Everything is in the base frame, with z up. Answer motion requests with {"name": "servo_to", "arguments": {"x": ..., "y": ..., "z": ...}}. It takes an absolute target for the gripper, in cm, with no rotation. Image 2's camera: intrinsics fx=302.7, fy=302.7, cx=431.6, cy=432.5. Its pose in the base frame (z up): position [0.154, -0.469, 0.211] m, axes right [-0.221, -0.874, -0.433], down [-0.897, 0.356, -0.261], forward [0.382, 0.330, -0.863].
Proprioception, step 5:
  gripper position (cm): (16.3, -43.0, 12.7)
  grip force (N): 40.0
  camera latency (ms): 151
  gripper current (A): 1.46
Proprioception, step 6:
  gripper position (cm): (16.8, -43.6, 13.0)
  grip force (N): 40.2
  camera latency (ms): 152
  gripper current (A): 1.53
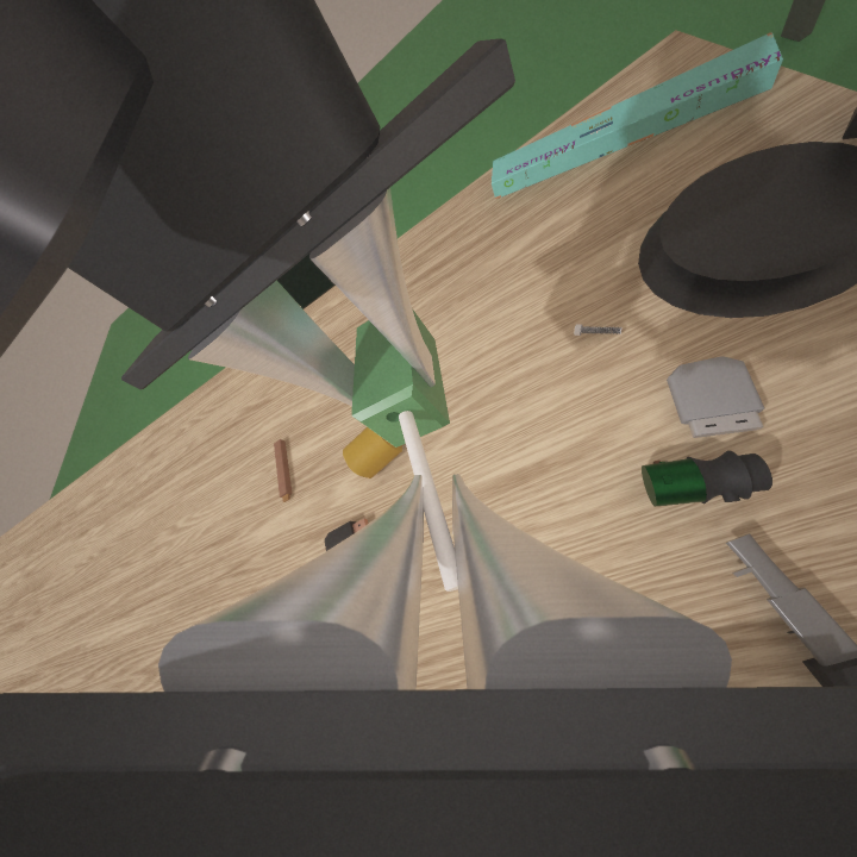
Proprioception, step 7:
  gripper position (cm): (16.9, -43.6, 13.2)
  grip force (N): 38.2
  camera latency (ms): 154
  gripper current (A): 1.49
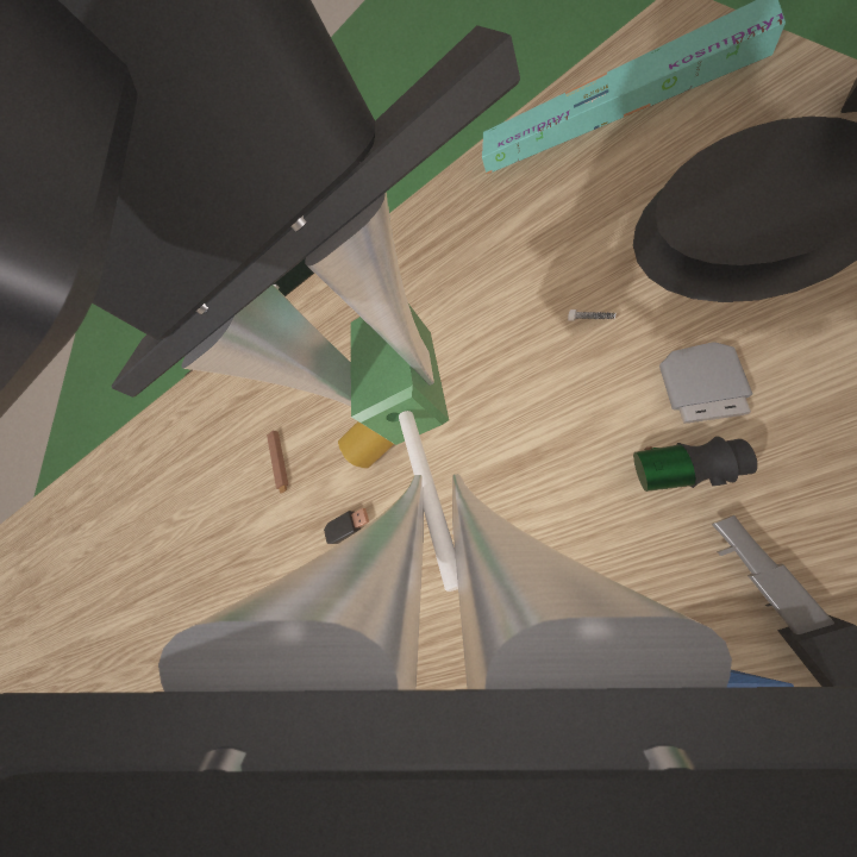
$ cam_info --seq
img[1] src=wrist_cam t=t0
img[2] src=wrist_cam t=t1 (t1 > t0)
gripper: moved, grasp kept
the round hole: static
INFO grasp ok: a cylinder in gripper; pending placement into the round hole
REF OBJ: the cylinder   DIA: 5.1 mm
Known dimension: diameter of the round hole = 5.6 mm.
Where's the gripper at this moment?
(16.9, -43.6, 13.2)

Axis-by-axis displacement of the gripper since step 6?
(0.1, 0.0, 0.2)
